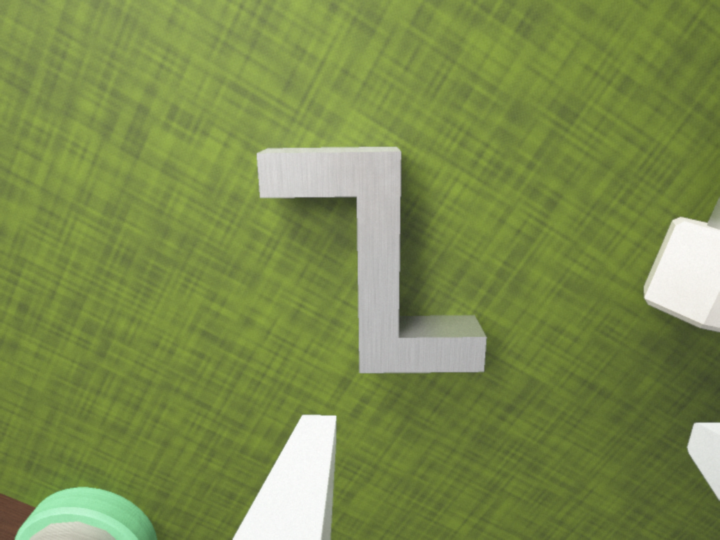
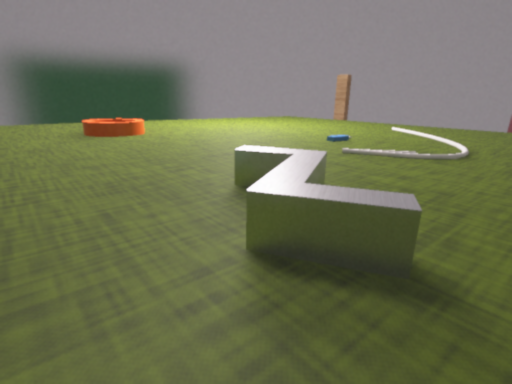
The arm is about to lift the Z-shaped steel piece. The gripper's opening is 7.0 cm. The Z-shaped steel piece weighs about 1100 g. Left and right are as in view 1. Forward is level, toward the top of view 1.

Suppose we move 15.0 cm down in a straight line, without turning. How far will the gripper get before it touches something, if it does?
All the way
